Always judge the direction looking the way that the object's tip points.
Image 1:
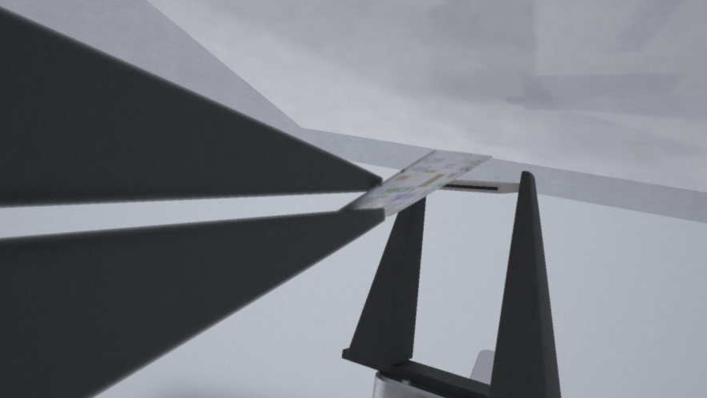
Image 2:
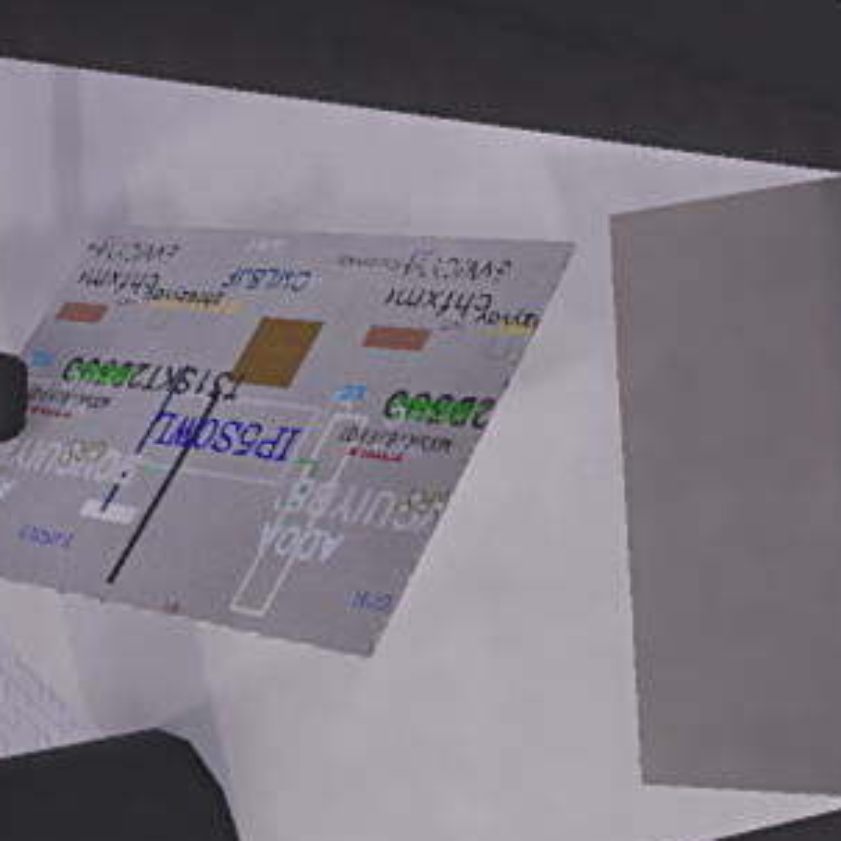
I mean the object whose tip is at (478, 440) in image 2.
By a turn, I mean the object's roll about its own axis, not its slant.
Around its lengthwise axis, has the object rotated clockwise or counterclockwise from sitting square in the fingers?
Counterclockwise

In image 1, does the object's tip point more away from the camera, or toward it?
Away
